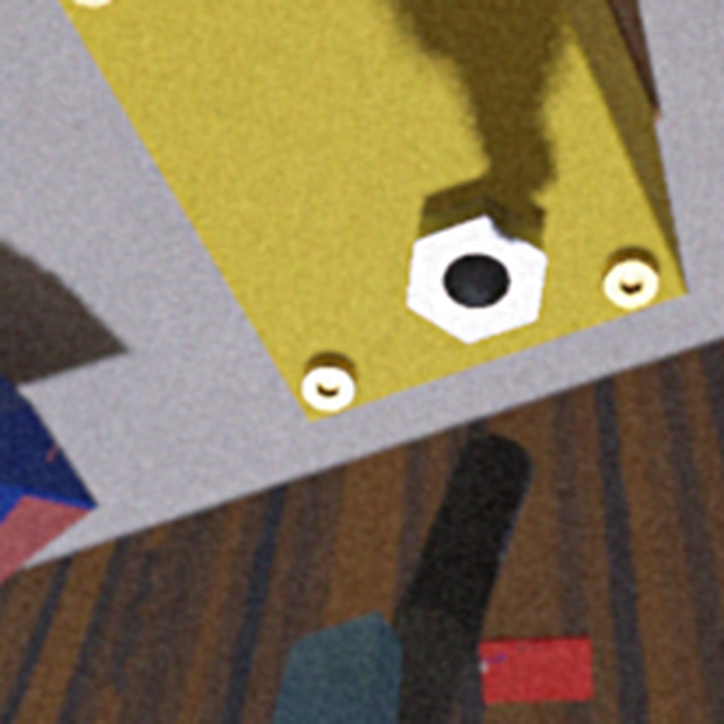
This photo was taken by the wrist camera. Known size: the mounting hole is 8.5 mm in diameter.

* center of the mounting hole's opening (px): [476, 281]
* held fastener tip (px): [498, 460]
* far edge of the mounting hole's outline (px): [476, 311]
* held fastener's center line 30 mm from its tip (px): [402, 714]
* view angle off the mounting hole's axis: 35 degrees
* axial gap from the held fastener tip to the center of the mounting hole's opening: 0.023 m
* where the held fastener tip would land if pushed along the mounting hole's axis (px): [499, 323]
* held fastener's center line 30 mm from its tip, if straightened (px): [497, 710]

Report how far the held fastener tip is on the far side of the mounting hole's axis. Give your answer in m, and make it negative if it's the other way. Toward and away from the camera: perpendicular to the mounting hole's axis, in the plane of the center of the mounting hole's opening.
+0.006

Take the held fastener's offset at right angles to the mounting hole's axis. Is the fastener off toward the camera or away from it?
away

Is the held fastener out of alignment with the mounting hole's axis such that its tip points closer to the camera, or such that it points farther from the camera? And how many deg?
closer, 4 degrees
